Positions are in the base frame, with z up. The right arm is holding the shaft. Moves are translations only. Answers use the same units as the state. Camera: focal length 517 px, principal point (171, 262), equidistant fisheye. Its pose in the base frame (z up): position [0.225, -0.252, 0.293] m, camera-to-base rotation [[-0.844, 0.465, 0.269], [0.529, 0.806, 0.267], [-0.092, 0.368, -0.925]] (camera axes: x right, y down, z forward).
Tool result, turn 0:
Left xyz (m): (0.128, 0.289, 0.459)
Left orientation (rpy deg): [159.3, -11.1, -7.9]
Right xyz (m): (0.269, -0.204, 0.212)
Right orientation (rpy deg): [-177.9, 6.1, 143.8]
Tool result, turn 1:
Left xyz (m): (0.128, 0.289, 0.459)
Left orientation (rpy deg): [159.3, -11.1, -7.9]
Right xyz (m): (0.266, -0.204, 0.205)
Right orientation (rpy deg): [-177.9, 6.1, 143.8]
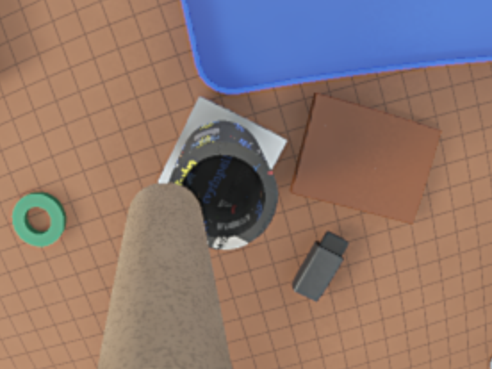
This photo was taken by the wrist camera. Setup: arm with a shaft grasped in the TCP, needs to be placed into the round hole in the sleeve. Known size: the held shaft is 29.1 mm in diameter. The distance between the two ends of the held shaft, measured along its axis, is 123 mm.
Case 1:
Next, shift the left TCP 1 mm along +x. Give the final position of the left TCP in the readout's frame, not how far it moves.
(0.129, 0.289, 0.459)
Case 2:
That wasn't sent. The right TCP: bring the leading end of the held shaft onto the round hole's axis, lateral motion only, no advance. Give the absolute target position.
(0.243, -0.198, 0.205)
